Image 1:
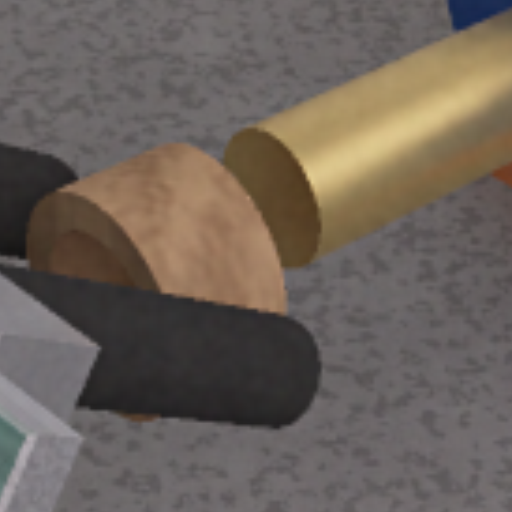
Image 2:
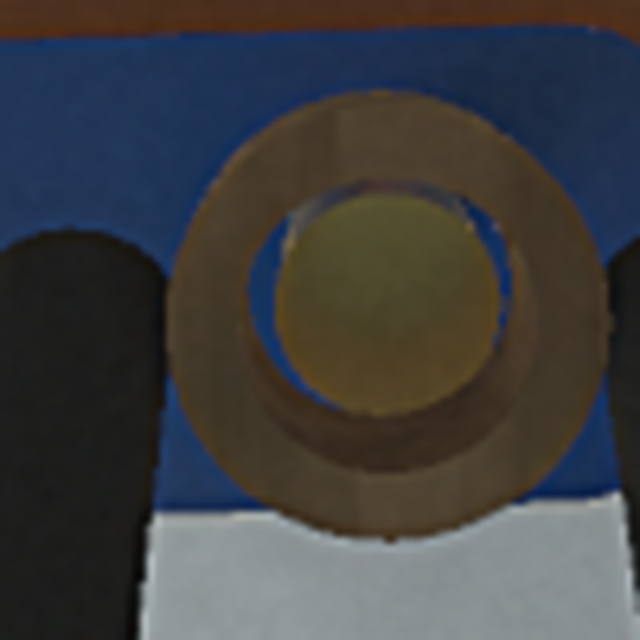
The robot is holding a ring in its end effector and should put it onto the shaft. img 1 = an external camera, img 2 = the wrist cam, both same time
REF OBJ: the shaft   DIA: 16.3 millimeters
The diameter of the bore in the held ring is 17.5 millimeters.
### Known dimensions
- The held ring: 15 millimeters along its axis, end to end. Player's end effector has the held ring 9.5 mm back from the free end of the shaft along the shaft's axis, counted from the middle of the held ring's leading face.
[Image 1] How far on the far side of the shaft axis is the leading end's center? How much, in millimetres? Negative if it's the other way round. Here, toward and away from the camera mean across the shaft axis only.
1.6
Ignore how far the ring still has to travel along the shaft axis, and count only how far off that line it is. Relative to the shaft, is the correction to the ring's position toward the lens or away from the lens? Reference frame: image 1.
Toward the lens
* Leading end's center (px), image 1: [209, 257]
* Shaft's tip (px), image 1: [270, 199]
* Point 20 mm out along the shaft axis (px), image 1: [132, 265]
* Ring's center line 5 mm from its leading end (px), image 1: [174, 274]
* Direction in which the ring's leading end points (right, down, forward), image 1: [0.73, -0.46, 0.51]
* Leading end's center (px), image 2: [380, 285]
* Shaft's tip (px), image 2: [388, 306]
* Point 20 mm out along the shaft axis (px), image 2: [395, 363]
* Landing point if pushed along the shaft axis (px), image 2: [377, 264]
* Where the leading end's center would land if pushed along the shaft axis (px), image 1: [273, 226]
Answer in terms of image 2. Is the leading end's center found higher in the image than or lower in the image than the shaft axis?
Higher
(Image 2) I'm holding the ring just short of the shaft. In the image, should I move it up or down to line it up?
down
